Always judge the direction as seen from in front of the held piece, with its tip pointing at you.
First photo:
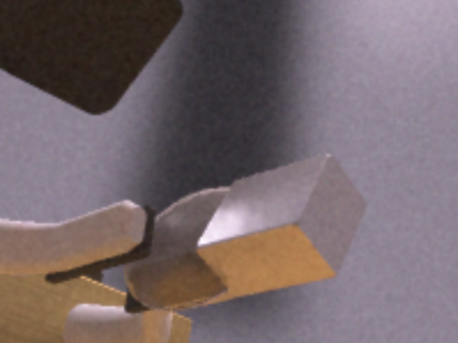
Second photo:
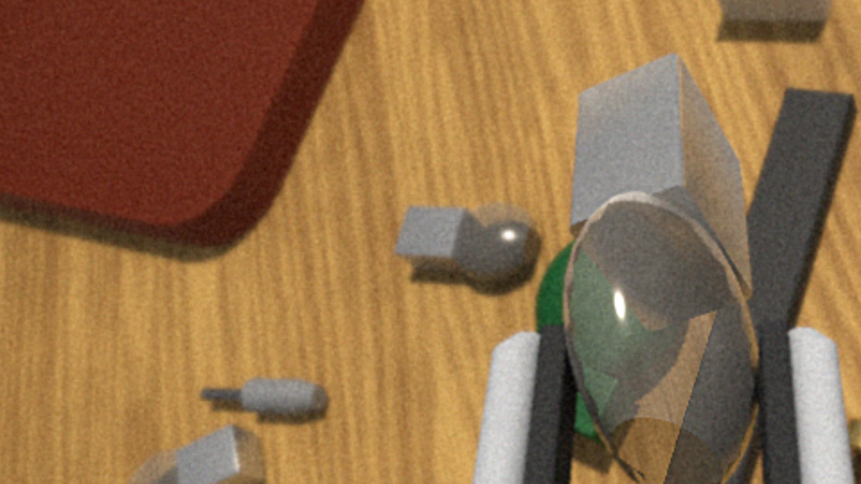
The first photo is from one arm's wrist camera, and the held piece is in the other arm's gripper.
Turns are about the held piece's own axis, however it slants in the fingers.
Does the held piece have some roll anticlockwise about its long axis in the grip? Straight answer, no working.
no
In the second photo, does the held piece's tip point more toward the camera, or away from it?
away
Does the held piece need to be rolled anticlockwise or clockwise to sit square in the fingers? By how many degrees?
anticlockwise, 24 degrees
